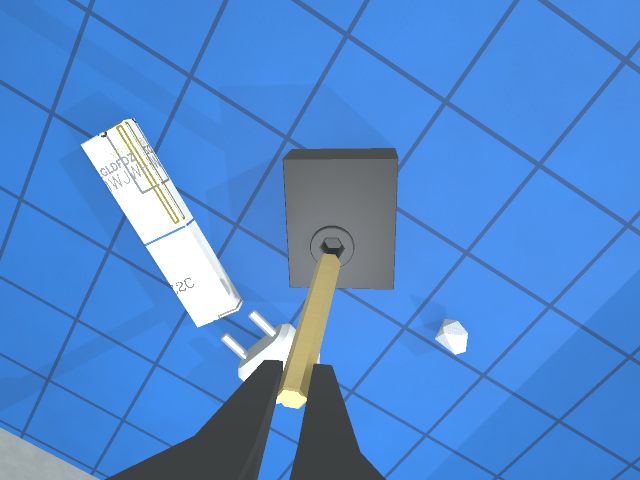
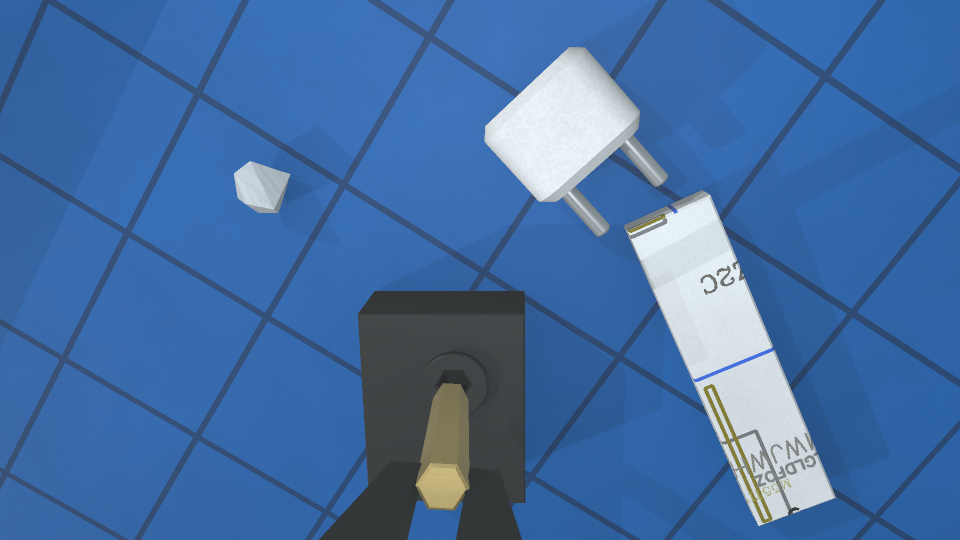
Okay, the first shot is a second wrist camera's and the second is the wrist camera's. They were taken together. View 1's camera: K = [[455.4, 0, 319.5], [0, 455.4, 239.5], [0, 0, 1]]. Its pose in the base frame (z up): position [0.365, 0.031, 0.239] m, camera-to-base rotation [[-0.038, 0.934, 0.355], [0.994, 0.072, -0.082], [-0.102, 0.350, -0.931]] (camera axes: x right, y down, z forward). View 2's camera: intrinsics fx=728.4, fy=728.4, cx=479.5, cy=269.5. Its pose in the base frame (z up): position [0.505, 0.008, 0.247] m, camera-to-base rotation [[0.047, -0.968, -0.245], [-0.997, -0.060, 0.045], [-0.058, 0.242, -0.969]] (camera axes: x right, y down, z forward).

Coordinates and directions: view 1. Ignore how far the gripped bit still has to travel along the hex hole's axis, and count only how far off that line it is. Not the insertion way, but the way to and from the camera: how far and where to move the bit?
1.2 mm closer to the camera
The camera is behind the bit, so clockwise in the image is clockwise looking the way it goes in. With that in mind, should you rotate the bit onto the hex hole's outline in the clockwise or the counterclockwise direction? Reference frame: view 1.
Rotate it in the counterclockwise direction.
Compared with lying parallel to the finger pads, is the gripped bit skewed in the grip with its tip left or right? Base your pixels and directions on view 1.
right
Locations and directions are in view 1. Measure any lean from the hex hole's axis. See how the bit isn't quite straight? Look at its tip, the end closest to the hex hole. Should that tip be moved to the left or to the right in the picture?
Left
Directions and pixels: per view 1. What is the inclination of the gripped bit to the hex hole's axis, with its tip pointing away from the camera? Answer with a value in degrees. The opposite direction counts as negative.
-12
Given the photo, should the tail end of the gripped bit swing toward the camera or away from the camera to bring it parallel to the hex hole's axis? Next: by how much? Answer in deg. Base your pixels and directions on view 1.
toward, 12 degrees
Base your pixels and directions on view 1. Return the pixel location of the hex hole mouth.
(331, 248)
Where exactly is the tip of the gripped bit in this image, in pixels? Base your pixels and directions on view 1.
(329, 261)
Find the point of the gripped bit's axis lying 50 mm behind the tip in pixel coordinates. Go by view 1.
(301, 363)
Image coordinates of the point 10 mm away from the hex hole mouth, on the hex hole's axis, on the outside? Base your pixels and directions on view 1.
(329, 258)
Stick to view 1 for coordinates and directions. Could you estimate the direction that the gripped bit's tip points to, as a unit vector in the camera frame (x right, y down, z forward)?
[0.17, -0.52, 0.83]
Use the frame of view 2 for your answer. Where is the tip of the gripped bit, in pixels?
(450, 398)
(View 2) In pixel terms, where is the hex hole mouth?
(454, 386)
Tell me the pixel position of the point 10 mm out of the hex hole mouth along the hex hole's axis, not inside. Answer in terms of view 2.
(450, 402)
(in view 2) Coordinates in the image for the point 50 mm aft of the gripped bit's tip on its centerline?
(444, 463)
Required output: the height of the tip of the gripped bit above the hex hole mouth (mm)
10.3 mm
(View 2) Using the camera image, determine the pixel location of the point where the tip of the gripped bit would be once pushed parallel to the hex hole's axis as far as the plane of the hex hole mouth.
(454, 381)
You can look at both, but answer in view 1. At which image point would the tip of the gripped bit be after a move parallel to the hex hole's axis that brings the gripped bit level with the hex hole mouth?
(331, 251)
